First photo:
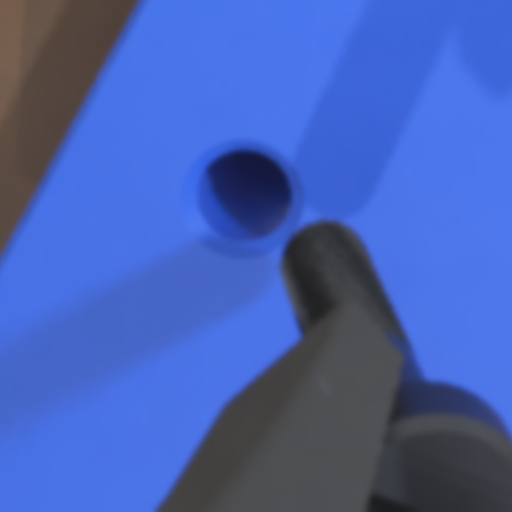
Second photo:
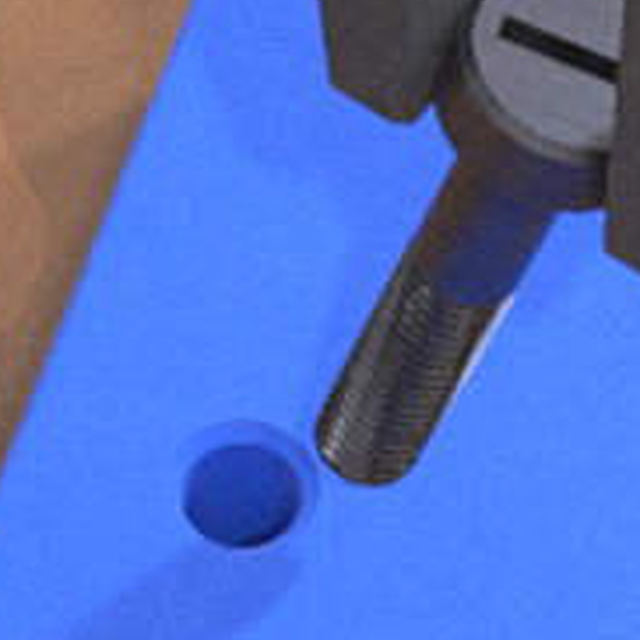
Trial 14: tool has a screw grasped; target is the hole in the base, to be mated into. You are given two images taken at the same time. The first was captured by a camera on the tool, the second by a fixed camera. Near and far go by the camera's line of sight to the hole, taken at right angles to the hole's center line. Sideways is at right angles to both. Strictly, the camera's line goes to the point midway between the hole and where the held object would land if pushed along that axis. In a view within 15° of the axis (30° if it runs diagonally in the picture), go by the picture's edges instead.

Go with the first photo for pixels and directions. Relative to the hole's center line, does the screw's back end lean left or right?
right

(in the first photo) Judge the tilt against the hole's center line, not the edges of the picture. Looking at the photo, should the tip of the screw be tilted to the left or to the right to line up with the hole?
To the right.
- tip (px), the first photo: (322, 260)
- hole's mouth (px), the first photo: (242, 199)
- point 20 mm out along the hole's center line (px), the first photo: (206, 277)
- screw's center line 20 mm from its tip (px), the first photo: (360, 355)
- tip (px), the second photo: (364, 442)
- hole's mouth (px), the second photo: (241, 486)
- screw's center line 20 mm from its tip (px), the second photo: (448, 291)
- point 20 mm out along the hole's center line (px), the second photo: (242, 339)
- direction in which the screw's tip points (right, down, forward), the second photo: [-0.28, 0.52, 0.81]
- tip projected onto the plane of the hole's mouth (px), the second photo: (361, 500)
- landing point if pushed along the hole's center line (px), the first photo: (332, 228)
